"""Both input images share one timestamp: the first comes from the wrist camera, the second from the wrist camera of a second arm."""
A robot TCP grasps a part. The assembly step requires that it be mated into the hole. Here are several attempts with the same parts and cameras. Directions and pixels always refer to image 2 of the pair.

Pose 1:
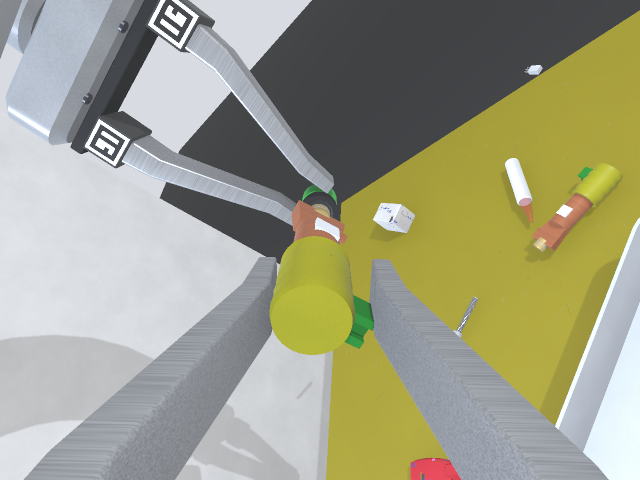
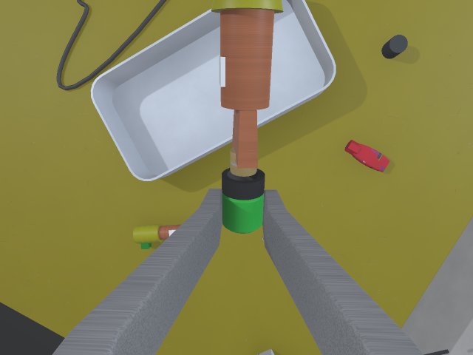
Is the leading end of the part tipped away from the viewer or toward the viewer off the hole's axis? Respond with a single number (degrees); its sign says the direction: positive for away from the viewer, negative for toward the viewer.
0

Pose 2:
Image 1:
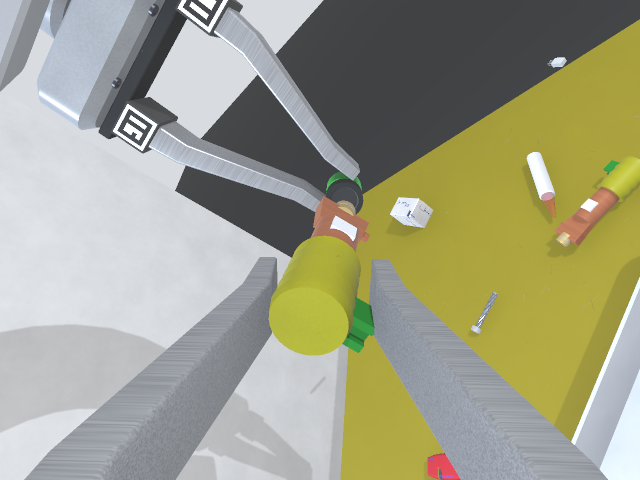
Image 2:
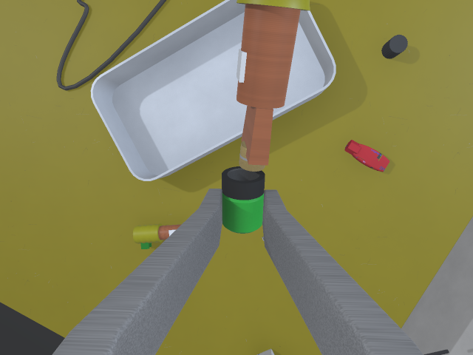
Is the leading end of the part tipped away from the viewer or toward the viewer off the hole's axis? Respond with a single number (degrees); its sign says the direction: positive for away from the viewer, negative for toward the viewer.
+4

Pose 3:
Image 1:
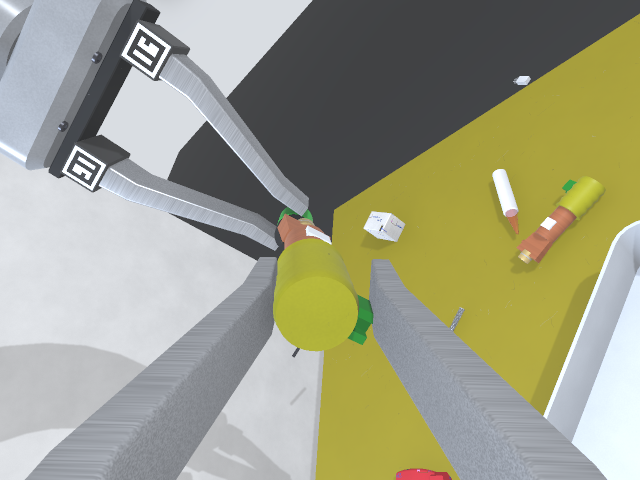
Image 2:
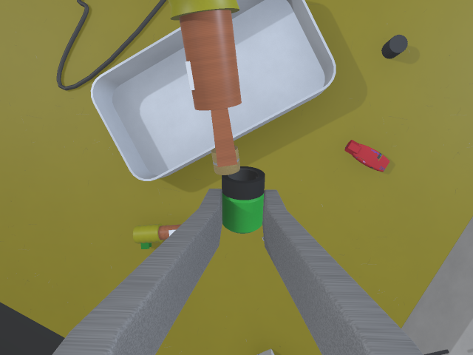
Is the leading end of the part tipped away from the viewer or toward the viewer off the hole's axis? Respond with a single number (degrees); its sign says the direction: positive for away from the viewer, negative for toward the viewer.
-1
